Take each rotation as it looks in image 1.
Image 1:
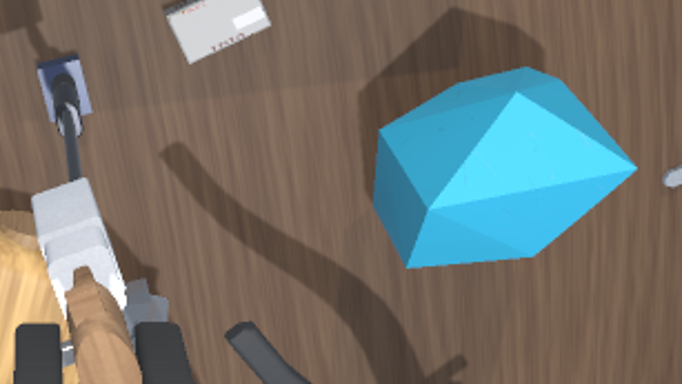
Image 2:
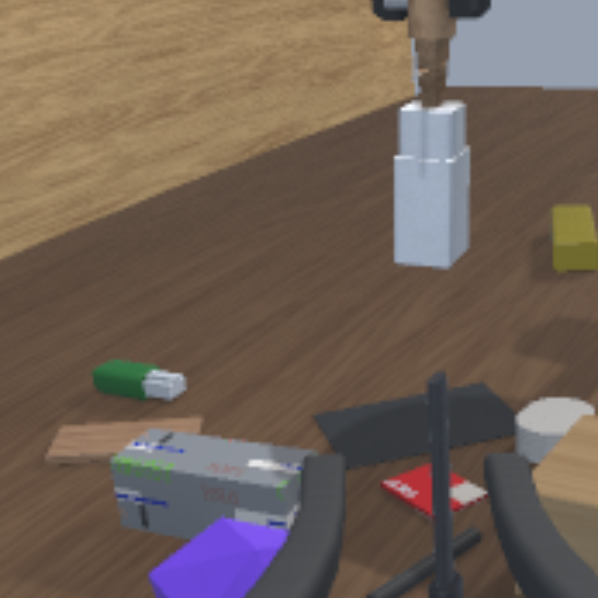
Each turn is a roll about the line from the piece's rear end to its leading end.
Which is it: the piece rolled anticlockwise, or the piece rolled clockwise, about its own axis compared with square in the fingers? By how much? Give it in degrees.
Anticlockwise, 20°
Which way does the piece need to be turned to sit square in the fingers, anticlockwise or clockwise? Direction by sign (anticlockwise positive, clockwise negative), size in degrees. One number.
-20
